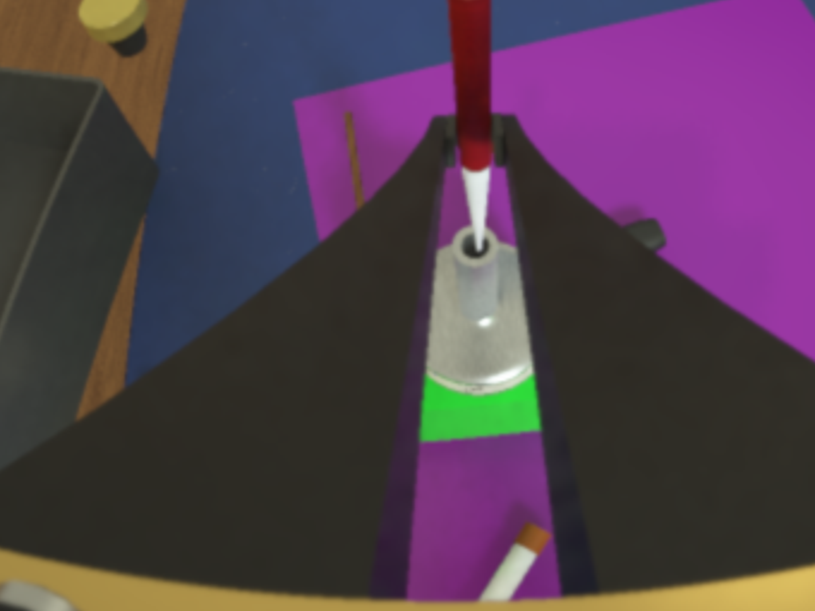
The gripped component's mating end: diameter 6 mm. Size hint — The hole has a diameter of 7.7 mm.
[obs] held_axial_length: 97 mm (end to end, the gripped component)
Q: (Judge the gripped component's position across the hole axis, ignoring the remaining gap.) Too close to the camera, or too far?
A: Too close.
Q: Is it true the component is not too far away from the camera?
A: Yes
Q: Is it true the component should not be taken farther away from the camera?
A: No
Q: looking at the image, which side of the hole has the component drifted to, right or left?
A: right
